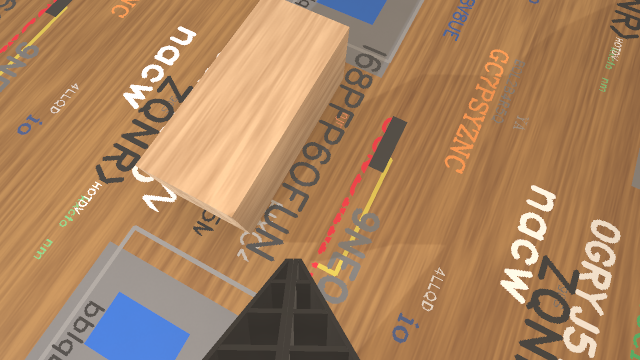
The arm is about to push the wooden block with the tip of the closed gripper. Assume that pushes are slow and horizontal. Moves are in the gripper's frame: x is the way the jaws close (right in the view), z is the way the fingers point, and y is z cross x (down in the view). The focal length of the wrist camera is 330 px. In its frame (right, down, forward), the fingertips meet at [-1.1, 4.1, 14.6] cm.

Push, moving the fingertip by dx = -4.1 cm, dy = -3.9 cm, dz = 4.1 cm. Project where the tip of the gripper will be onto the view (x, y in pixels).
[216, 152]

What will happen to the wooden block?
It slides, and turns clockwise by about 35° (seen from above).
